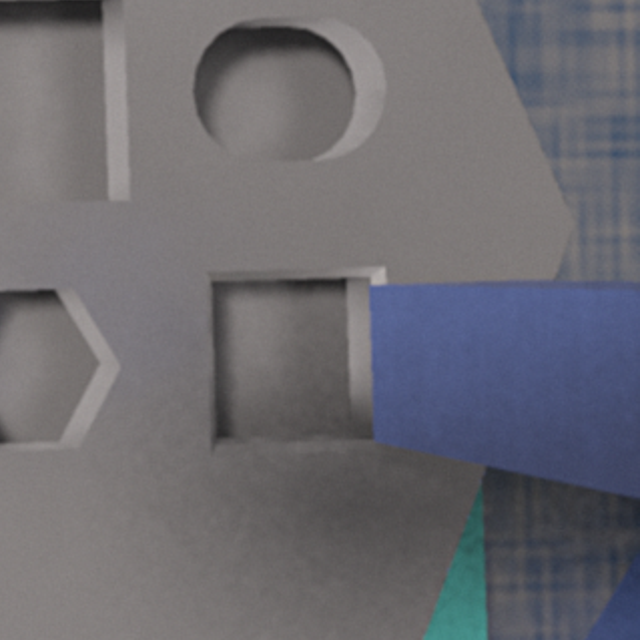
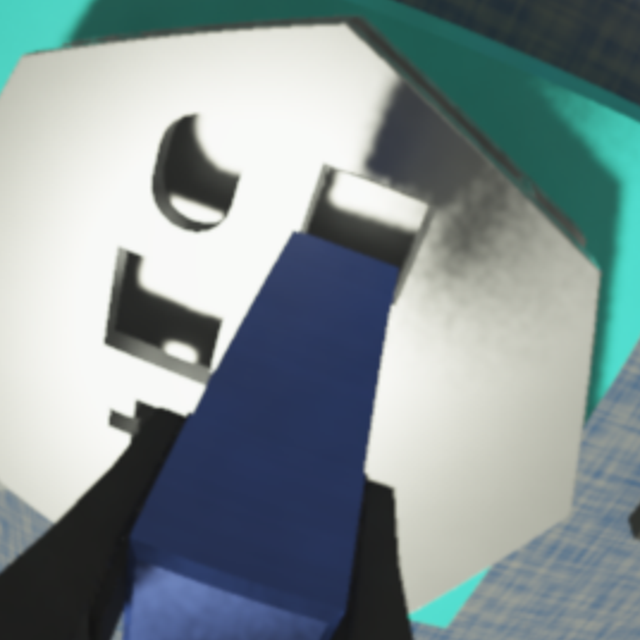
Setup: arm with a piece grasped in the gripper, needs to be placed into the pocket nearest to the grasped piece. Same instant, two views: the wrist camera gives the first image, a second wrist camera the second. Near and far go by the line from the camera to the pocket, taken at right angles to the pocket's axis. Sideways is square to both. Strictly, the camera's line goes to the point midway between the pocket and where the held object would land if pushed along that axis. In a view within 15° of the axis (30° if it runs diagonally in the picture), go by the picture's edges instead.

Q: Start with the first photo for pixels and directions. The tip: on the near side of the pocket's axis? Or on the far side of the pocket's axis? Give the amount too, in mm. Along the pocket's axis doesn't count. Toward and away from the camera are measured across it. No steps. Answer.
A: far side, 1.2 mm
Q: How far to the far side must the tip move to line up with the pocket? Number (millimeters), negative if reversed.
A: -1.2
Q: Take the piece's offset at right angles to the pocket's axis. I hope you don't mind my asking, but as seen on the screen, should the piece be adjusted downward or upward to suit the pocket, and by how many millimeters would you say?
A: Downward, 2.1 mm
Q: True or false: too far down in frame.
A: False
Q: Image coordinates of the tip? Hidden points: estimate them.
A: (442, 359)
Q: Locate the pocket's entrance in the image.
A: (298, 360)
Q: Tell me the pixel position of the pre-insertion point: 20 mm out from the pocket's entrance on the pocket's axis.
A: (388, 372)
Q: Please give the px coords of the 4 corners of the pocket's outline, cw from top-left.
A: (215, 281), (376, 276), (381, 440), (220, 445)
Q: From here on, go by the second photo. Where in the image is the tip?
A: (329, 292)
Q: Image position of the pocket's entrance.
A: (360, 236)
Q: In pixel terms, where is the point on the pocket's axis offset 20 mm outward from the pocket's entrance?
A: (345, 282)
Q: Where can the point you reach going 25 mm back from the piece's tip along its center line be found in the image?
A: (297, 384)
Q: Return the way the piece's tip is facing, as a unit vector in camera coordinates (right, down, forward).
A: [-0.02, -0.41, 0.91]
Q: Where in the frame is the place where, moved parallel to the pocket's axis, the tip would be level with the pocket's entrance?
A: (353, 226)
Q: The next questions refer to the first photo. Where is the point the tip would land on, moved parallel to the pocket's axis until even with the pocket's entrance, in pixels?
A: (309, 346)
